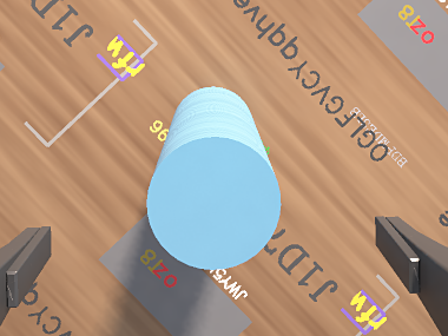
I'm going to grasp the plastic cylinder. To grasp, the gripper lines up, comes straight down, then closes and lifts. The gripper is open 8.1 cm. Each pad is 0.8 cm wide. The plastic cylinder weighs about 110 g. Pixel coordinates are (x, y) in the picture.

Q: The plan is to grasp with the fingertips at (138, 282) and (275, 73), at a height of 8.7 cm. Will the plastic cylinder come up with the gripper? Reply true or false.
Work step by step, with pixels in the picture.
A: Way in: clear.
The fingers overlap it by 2.1 cm from their tips.
Width at the pads: 3.7 cm
Once gripped, the pads press on it head-on.
Weight: about 110 g
Center of mass: (213, 155), 0.3 cm horizontally from the middle of where it's gripped
The pads can hold that.
Answer: true
